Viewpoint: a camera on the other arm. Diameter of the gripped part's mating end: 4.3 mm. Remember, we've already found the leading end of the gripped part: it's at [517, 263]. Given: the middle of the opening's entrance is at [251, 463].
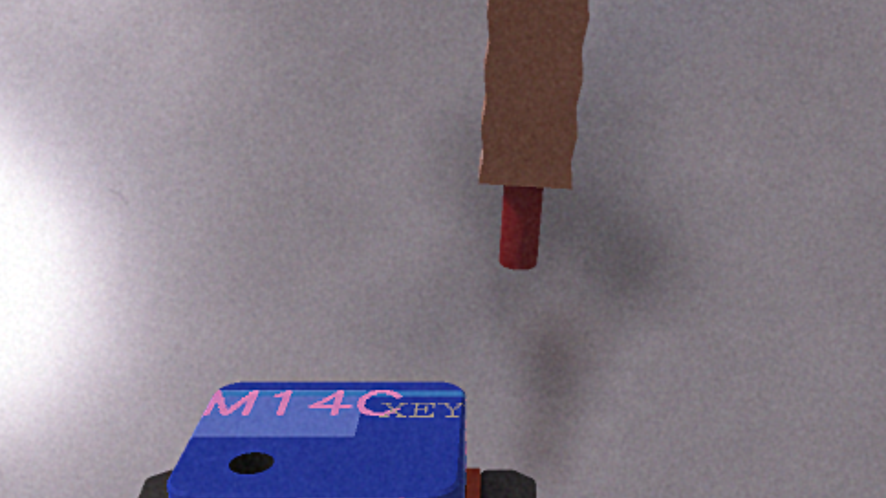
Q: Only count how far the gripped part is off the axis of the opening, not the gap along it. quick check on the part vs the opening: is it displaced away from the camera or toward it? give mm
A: away from the camera, 17 mm
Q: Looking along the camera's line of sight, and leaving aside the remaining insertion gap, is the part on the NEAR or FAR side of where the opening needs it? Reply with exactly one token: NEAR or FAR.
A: FAR
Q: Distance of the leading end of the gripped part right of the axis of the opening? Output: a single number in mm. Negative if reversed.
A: +29
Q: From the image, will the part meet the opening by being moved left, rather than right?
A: Yes
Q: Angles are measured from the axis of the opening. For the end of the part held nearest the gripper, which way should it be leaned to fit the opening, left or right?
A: left
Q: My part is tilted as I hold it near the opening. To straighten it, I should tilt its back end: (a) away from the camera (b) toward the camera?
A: a
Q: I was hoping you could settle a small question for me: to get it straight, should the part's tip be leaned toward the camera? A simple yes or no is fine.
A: Yes
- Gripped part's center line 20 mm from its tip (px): [531, 76]
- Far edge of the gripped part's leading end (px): [515, 256]
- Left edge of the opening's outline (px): [228, 464]
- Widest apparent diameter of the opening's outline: 45 px
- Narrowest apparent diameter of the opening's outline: 21 px
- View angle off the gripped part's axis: 70°
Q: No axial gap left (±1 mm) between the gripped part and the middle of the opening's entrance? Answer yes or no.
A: No
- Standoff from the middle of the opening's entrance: 14 mm
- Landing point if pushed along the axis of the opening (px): [516, 380]
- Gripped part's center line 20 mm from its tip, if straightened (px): [519, 75]
